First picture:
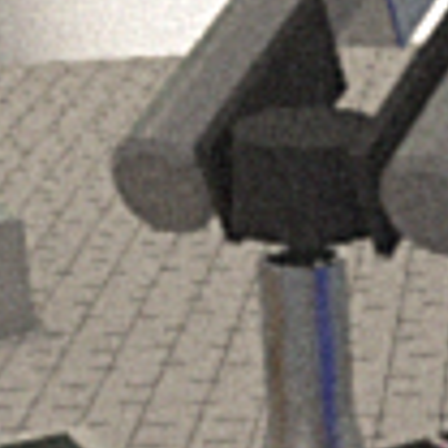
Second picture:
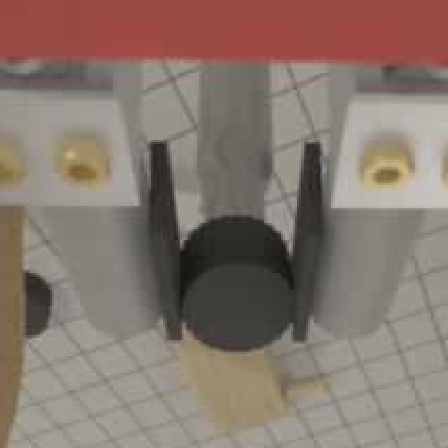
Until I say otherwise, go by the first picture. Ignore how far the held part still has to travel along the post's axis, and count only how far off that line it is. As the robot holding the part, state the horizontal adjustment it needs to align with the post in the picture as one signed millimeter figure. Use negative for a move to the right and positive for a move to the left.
+1.2 mm
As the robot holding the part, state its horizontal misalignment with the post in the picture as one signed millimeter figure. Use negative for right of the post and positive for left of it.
-1.2 mm
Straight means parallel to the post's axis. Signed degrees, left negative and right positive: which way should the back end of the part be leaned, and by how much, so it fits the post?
-3°
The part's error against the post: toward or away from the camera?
Away
